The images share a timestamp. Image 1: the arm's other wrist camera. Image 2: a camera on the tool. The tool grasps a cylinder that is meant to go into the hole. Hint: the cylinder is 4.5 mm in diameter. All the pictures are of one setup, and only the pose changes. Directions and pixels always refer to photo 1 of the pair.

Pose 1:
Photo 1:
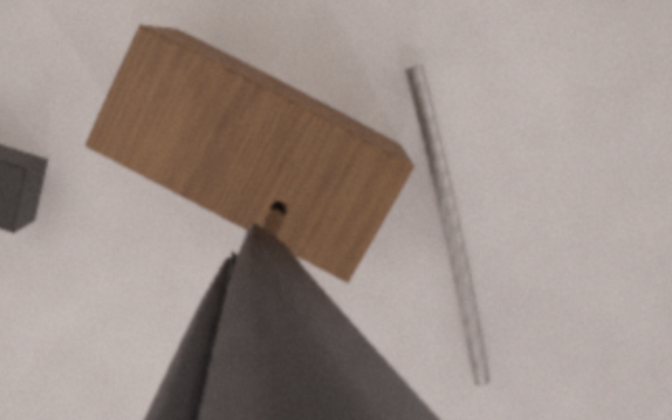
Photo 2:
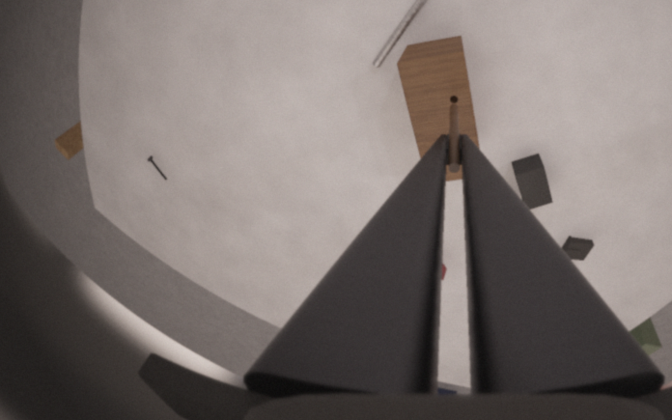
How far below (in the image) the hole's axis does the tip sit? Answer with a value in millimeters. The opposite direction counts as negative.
0
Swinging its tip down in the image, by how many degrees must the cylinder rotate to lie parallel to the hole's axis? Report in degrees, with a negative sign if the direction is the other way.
0
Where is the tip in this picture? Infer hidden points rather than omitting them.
[274, 219]
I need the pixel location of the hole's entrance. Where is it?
[278, 209]
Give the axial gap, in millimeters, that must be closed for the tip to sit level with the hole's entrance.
11 mm

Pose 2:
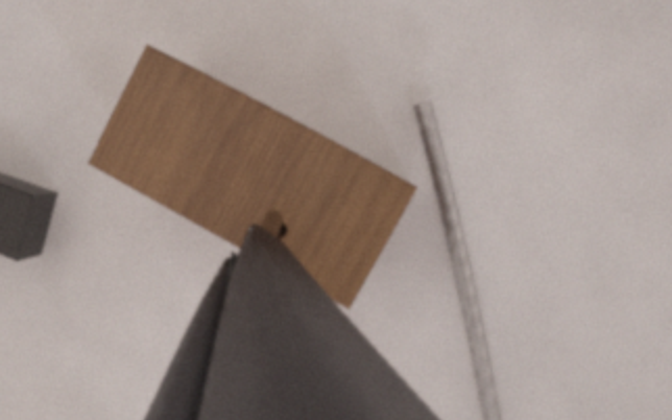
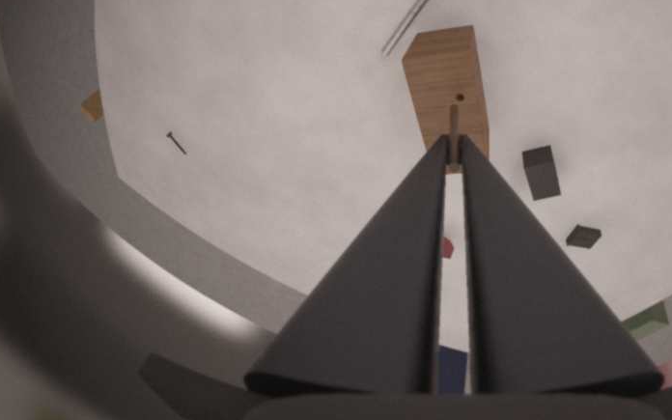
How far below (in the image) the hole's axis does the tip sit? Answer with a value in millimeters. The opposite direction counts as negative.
-4
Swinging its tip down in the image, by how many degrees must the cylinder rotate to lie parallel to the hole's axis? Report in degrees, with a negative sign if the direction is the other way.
9
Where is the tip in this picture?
[273, 218]
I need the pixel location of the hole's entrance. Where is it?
[278, 230]
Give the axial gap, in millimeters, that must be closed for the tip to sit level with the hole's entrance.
7 mm

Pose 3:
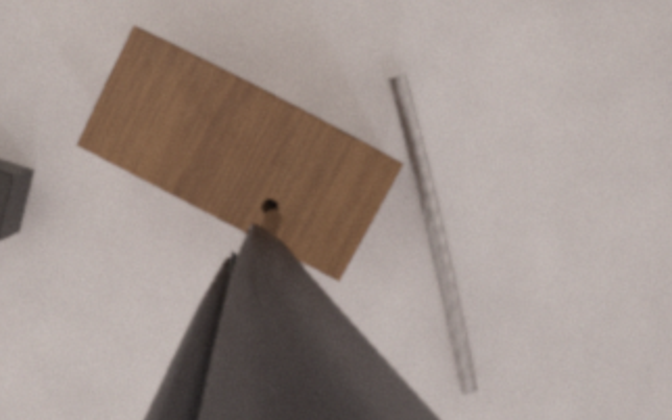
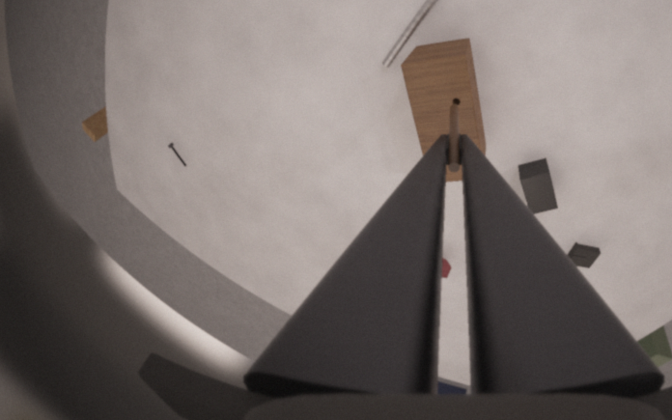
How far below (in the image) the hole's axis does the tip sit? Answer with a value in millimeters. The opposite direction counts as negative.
1
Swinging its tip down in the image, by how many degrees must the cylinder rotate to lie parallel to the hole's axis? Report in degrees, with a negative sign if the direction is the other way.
5
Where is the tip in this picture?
[273, 218]
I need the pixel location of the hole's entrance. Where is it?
[270, 207]
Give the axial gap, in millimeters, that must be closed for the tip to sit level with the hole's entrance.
13 mm

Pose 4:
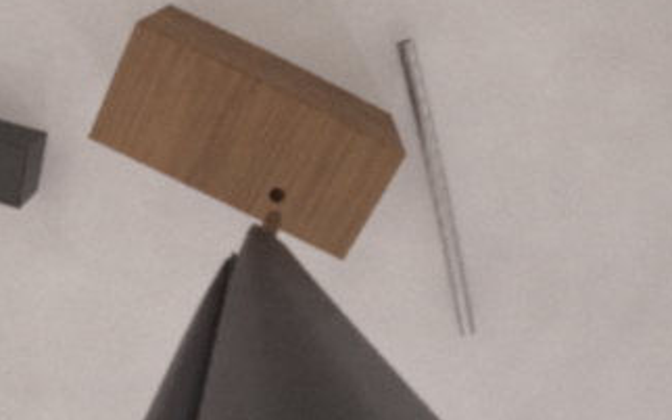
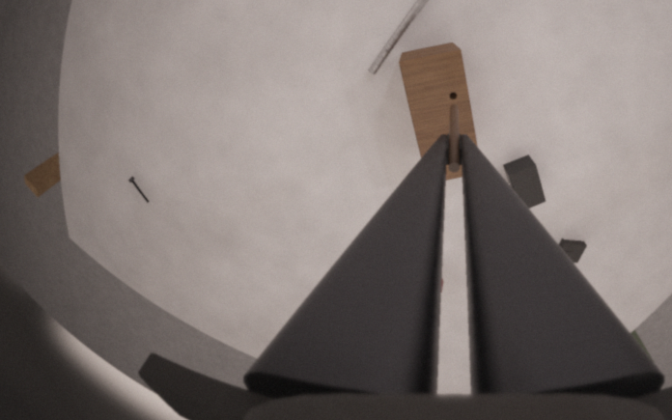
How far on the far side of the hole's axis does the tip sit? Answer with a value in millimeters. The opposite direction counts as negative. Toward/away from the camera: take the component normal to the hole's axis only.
-2
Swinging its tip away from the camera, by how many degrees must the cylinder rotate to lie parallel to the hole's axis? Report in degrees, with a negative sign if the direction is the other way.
-9
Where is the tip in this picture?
[273, 218]
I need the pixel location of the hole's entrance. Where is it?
[277, 195]
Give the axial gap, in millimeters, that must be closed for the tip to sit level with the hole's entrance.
22 mm
